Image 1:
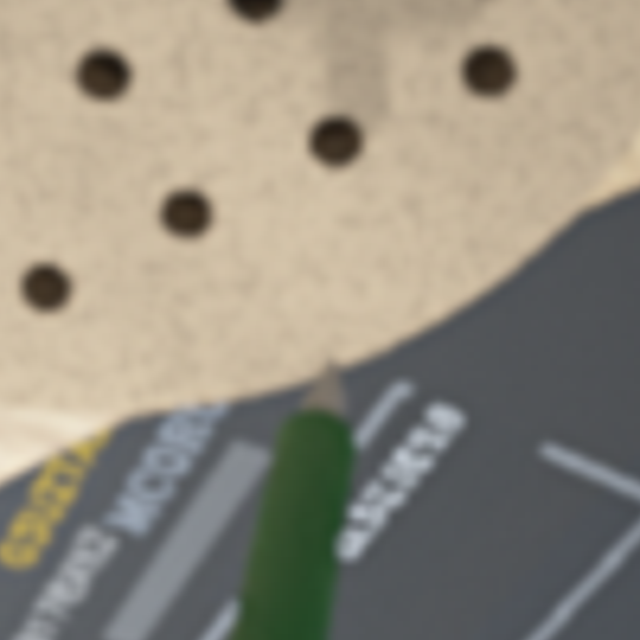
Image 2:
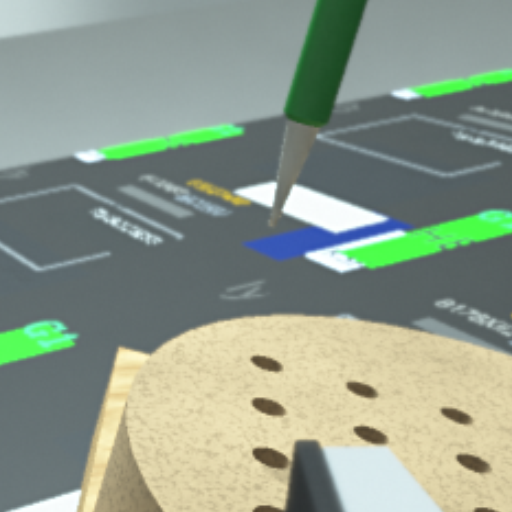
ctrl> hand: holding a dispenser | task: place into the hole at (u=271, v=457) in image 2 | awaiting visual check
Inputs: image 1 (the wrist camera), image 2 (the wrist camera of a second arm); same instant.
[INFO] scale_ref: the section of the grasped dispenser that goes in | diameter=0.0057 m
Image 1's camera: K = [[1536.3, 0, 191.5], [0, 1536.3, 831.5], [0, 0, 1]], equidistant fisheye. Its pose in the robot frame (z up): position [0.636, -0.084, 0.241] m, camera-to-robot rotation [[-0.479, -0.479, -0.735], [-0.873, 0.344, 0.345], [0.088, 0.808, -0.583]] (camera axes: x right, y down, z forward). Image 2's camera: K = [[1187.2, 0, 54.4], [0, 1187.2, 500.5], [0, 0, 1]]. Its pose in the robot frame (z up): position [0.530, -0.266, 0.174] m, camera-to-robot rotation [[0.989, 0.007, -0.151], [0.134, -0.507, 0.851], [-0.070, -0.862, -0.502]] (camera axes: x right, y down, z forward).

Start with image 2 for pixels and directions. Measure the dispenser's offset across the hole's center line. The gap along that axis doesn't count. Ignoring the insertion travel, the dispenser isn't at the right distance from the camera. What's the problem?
It's too far from the camera.

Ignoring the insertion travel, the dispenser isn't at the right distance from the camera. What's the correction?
Bring it closer to the camera.

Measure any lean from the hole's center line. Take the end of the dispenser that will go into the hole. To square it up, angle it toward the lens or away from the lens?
Away from the lens

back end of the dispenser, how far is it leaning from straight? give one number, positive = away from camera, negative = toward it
+7°

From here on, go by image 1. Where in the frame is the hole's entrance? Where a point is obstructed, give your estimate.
[335, 141]

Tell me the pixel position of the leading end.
[331, 361]

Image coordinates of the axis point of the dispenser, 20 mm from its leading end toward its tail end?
[315, 448]

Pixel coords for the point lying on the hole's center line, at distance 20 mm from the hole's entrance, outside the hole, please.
[340, 180]

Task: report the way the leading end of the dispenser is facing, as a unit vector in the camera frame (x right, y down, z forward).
[0.16, -0.67, 0.72]

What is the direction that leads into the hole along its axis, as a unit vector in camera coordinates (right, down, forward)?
[0.06, -0.63, 0.78]

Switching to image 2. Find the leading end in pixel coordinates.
[271, 226]

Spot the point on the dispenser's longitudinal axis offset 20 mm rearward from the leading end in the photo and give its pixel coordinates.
[307, 110]

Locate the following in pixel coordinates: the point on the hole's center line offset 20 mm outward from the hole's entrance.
[307, 363]

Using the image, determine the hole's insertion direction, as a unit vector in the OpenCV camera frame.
[-0.23, 0.82, 0.52]

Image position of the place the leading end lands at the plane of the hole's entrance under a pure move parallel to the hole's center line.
[205, 419]

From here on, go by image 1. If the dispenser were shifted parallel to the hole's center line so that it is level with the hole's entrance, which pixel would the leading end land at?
[325, 253]
